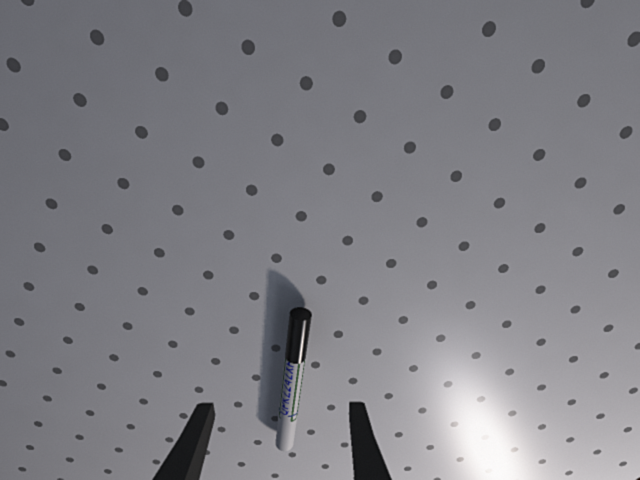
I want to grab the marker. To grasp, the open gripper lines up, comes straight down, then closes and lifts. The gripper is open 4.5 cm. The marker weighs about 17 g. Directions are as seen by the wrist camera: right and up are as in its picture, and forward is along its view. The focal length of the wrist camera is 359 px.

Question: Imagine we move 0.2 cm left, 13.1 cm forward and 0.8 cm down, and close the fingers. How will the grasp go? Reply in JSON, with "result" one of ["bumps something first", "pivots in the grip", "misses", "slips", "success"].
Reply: {"result": "misses"}
